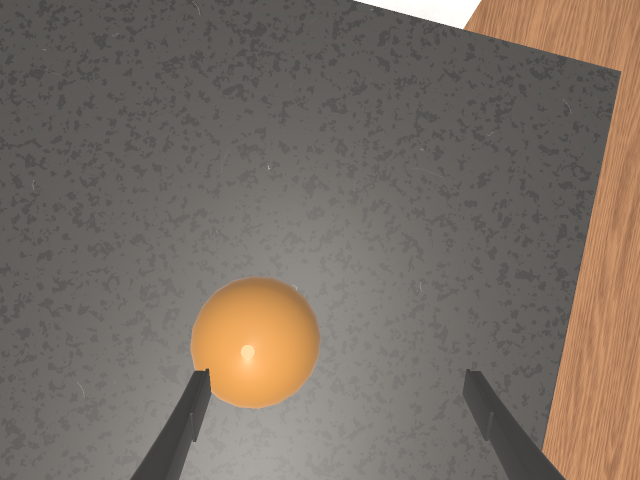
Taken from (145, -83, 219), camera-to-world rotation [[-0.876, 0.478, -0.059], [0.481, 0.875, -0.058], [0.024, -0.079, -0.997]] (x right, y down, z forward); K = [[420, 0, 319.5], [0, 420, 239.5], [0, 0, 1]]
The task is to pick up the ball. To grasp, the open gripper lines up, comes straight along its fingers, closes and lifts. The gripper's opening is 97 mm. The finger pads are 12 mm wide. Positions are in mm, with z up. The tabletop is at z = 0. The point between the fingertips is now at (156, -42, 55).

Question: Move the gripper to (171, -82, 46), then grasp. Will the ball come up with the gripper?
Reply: No

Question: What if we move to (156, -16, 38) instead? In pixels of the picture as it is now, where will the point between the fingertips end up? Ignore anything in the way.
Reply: (364, 425)

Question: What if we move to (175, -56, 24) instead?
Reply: (282, 356)

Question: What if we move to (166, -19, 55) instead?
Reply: (342, 448)

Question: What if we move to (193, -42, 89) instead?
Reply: (235, 473)
